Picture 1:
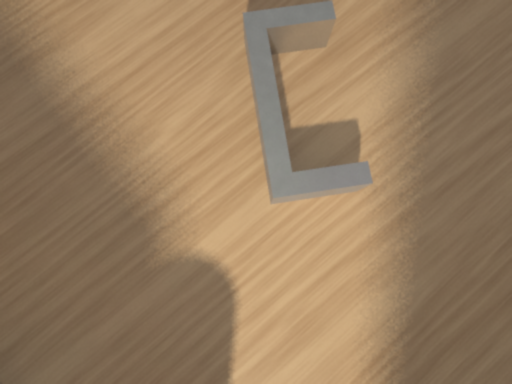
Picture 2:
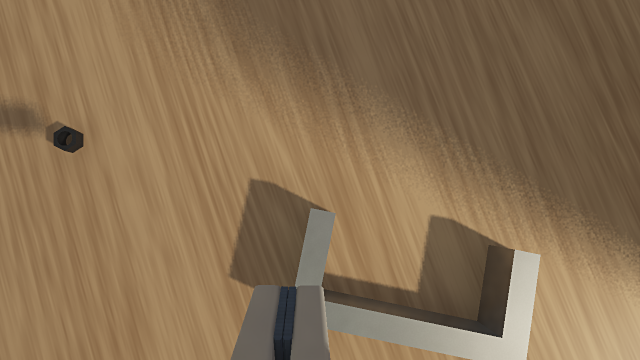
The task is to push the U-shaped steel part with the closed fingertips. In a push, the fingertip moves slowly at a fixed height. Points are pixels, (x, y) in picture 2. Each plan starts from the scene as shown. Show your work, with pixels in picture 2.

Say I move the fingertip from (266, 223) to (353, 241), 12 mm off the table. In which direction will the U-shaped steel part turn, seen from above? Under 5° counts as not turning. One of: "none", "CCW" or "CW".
Center of mass: (405, 300)
Looking along the push, its line passes 31 mm left of the center of mass.
Pushing on the left turns it clockwise.
Answer: CW

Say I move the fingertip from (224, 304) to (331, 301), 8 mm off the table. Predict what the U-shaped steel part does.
Center of mass: (405, 300)
Looking along the push, its line passes 2 mm right of the center of mass.
That leaves almost no lever to turn it.
Answer: It slides along with almost no turn.
